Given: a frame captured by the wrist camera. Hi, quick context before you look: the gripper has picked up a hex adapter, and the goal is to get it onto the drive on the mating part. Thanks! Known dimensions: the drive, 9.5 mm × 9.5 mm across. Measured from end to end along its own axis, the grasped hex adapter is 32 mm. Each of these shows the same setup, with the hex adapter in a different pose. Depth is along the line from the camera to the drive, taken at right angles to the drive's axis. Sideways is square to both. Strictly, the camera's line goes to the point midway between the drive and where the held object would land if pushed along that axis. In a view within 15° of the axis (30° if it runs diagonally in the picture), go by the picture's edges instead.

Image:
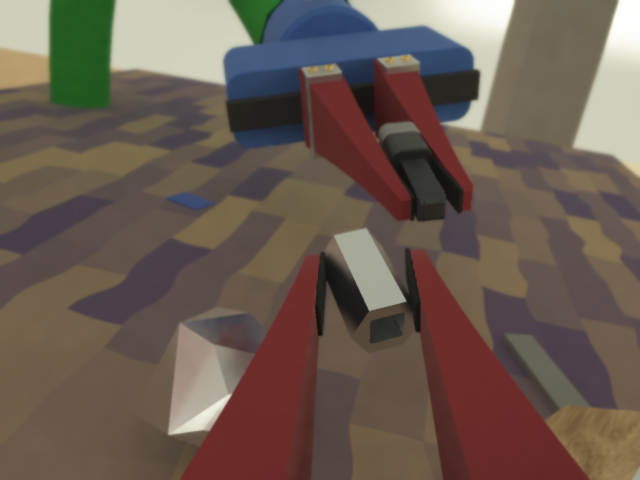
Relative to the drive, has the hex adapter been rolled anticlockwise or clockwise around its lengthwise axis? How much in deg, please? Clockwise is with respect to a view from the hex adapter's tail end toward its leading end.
0°
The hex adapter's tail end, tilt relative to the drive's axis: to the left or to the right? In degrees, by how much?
right, 8°
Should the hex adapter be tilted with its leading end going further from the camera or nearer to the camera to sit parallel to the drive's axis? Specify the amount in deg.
further, 12°
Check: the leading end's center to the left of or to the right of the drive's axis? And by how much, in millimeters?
left, 29.1 mm
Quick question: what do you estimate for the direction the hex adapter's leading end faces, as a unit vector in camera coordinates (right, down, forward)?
[-0.27, -0.62, 0.73]

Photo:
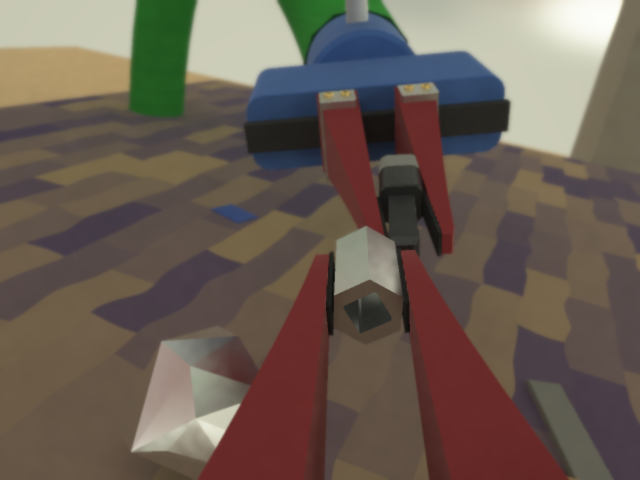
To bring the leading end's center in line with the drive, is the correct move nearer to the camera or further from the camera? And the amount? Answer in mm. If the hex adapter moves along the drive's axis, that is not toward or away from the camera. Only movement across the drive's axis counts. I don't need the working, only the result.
nearer, 0.2 mm
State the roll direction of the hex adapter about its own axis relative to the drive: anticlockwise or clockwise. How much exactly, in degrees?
anticlockwise, 25°
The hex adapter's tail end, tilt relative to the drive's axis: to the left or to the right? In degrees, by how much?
right, 3°
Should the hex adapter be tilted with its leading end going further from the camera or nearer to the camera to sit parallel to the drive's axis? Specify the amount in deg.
nearer, 3°
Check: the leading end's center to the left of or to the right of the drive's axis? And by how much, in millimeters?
left, 12.3 mm
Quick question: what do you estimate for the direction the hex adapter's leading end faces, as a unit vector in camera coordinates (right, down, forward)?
[0.05, -0.45, 0.89]

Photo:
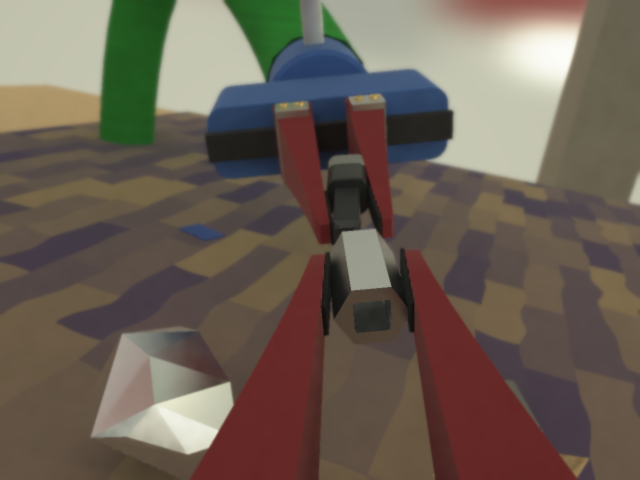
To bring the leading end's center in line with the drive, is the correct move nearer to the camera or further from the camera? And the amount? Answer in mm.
further, 0.4 mm
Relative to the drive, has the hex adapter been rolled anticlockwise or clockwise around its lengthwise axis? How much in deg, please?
0°
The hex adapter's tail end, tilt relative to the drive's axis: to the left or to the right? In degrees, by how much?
right, 5°
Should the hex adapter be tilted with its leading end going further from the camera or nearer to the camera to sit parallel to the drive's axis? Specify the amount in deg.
further, 3°
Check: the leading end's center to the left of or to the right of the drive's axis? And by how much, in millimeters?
right, 4.1 mm
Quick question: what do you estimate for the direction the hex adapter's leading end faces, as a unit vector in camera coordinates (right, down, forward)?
[-0.04, -0.49, 0.87]

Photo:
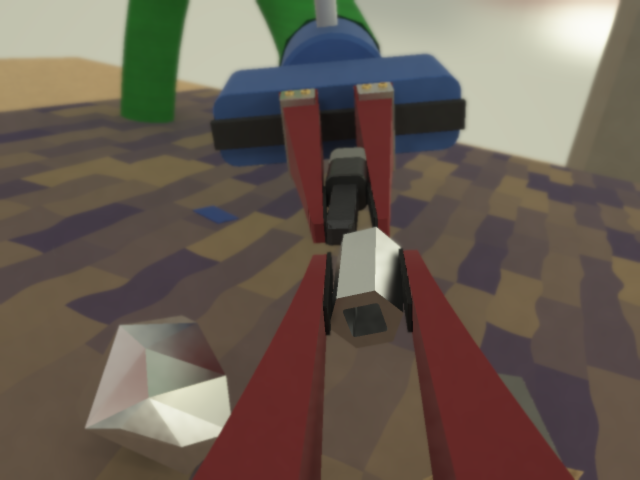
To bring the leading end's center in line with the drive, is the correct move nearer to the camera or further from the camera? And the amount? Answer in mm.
0.0 mm
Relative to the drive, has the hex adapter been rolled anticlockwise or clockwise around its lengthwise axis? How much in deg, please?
anticlockwise, 14°
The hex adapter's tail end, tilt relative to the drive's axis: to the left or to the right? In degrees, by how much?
0°
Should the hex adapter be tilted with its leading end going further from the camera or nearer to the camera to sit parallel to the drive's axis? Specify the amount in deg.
further, 3°
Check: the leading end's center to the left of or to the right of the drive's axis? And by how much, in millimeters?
right, 9.2 mm
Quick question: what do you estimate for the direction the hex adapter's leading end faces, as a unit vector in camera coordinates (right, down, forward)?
[0.09, -0.53, 0.84]
